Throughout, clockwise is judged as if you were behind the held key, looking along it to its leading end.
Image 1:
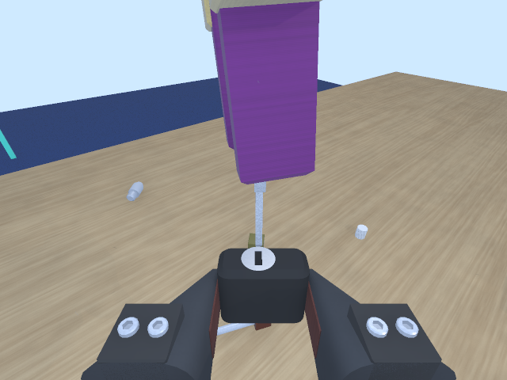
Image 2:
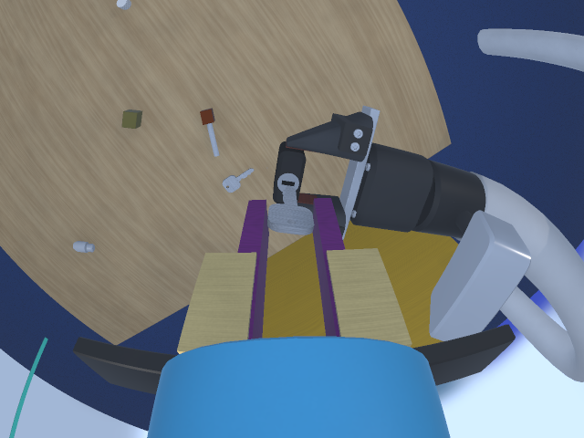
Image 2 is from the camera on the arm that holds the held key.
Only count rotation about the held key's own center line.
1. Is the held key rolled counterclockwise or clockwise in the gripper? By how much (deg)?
11 degrees clockwise

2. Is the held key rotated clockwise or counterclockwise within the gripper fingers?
Clockwise
